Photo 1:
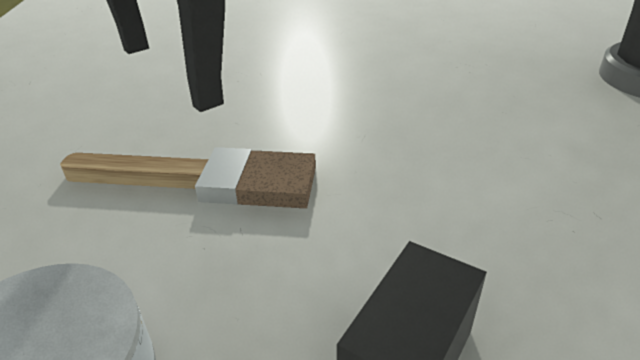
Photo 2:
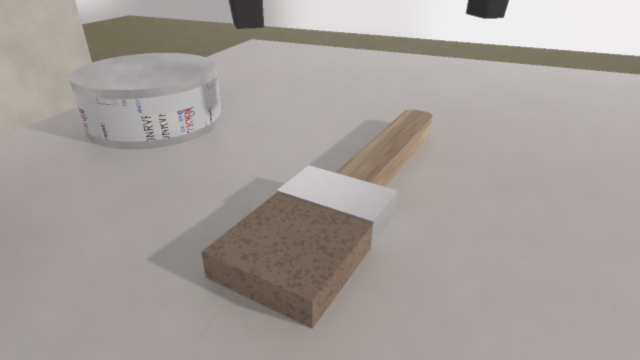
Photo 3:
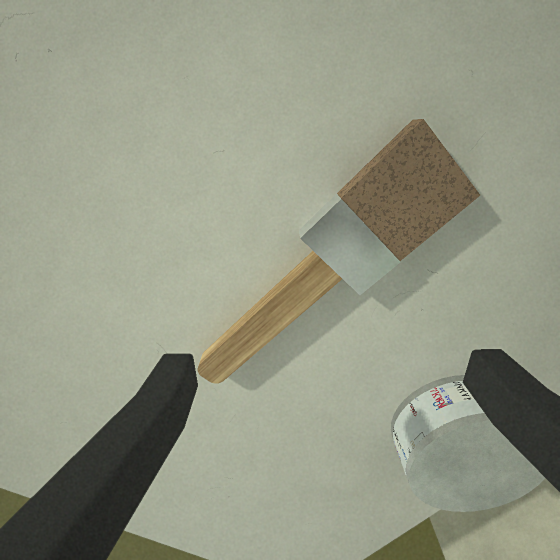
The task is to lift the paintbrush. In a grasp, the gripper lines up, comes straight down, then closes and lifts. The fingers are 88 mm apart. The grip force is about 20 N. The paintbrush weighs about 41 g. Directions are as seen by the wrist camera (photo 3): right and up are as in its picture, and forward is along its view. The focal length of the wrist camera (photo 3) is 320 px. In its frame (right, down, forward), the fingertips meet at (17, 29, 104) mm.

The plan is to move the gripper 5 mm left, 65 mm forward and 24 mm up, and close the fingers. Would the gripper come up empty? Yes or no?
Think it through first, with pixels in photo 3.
Open fingertips: (218, 291) and (385, 288)
Their height above the table: 9 mm
Way in: clear.
The fingers overlap it by 4 mm from their tips.
Width at the pads: 56 mm
Once gripped, the pads press on it head-on.
Weight: about 41 g
Center of mass: (331, 261), 15 mm horizontally from the middle of where it's gripped
The pads can hold that.
Answer: No
